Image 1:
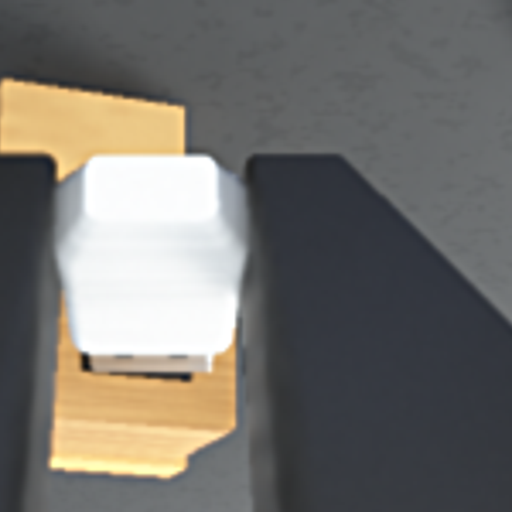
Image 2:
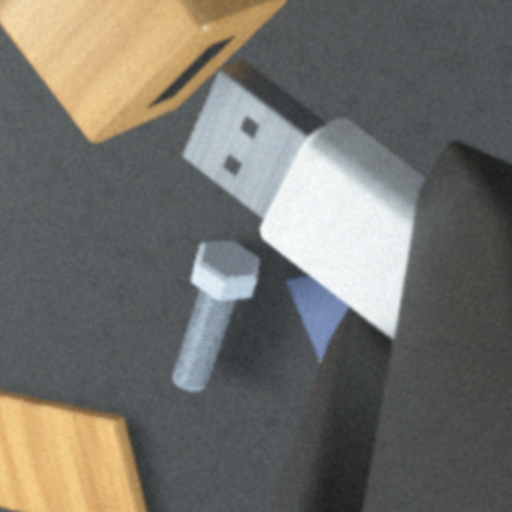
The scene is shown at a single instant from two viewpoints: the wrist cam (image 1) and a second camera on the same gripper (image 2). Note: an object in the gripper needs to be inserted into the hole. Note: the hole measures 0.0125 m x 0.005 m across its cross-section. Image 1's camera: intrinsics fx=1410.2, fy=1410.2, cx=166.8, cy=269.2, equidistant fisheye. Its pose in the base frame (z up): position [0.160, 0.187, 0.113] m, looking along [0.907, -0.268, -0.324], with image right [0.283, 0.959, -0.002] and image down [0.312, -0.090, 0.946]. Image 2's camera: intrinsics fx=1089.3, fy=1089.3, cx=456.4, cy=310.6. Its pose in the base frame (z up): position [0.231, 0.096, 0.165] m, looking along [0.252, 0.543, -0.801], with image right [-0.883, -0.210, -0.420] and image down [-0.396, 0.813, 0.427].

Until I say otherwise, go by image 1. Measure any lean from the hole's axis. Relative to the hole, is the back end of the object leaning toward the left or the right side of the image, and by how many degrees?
Toward the left side, 20 degrees

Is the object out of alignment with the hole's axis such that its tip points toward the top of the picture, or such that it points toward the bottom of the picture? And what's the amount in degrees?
Down, 1°

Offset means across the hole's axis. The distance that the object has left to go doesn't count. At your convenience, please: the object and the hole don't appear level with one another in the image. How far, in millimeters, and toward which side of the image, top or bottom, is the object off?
Toward the bottom, 1 mm
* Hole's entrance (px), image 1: (137, 354)
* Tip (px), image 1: (151, 350)
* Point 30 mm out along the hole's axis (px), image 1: (252, 266)
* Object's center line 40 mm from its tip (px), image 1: (151, 195)
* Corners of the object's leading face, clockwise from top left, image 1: (92, 329), (209, 329), (210, 372), (91, 371)
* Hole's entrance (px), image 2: (190, 72)
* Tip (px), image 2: (211, 107)
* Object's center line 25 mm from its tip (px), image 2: (396, 250)
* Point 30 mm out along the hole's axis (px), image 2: (358, 299)
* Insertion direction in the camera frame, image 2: [-0.58, -0.80, -0.12]
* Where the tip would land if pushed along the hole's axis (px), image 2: (186, 74)
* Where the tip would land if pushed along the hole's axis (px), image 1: (137, 361)

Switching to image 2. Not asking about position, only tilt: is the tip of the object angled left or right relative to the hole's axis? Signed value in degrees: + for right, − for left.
-16

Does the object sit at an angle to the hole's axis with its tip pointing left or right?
Left
